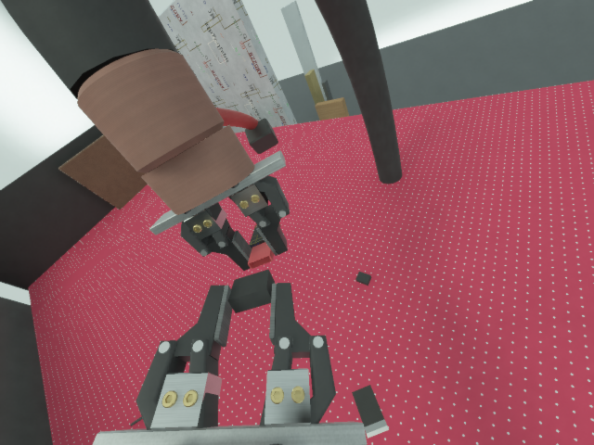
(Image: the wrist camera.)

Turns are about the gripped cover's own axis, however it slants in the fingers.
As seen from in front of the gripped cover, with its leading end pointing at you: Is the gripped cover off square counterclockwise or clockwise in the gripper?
clockwise

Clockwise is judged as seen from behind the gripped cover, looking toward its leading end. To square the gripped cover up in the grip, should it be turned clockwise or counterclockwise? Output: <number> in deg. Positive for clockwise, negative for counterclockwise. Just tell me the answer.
16.6

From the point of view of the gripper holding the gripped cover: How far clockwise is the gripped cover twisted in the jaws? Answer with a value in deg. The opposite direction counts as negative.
-16.6

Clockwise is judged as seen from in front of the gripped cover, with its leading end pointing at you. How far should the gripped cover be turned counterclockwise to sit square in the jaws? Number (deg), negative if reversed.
16.6
